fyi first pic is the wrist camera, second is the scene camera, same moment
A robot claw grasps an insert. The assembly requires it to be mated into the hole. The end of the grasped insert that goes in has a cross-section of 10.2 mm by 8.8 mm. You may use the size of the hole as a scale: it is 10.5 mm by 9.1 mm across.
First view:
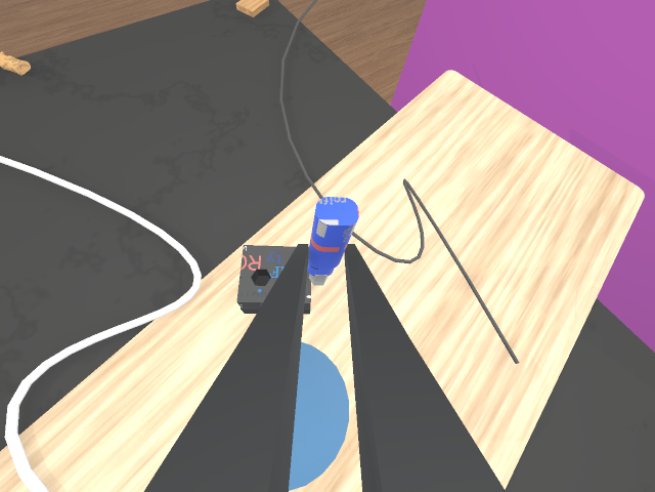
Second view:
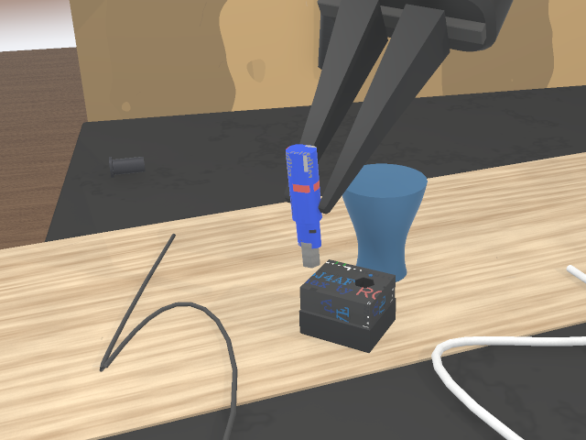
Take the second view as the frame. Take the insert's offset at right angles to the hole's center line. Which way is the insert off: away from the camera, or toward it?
away

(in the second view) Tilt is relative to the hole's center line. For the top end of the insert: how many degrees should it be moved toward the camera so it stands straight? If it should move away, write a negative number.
-2°

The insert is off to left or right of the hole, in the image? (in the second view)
Left

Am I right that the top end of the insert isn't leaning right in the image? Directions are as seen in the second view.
Yes

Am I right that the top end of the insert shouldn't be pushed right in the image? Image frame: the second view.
No
